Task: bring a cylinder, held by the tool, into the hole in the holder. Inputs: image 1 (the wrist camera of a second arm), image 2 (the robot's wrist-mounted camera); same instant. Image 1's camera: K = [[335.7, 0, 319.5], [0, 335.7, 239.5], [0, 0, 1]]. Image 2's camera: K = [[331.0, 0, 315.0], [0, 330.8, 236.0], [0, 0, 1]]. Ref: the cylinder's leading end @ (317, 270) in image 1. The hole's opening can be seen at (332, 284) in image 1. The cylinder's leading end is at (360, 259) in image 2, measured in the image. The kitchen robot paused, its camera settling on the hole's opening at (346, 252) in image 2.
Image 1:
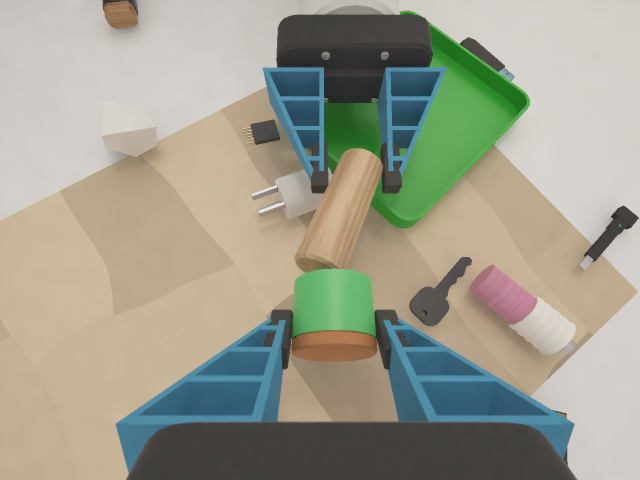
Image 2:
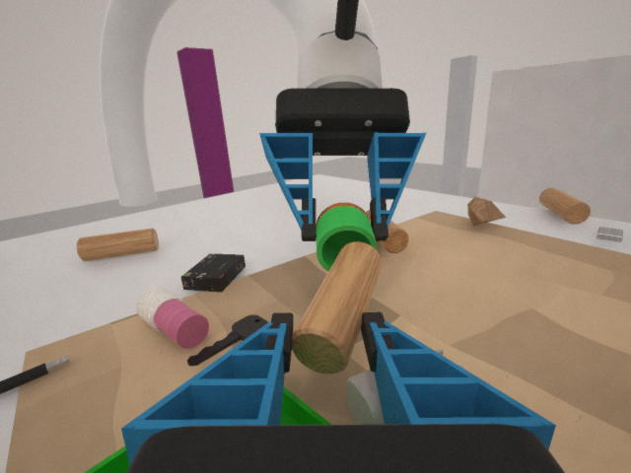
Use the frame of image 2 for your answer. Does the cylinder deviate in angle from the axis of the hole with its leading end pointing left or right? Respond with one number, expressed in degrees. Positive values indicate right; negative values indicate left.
20.5

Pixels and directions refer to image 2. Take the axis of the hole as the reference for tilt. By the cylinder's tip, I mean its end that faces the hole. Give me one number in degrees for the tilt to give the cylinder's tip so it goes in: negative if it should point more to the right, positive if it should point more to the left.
+20.5°

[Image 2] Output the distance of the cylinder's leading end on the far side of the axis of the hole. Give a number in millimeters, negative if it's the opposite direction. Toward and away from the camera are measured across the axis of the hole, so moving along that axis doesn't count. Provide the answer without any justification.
1.8

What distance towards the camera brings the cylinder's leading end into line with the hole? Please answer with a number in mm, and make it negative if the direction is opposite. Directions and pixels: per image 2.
1.8

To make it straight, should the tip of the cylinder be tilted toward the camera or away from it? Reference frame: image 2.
The tip should be tilted 5.2° toward the camera.

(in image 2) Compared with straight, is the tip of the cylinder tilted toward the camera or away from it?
The tip is tilted 5.2° away from the camera.
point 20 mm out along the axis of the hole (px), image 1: (332, 248)
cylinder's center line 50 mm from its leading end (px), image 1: (349, 193)
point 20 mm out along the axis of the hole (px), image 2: (349, 271)
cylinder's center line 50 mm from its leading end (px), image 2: (335, 315)
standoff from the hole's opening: 7.8 mm
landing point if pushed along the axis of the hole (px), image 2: (359, 252)
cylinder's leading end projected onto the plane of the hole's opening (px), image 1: (317, 284)

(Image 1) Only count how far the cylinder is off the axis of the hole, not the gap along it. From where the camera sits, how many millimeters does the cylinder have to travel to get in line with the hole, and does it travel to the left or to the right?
7.6 mm, to the right

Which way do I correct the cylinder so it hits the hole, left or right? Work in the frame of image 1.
right
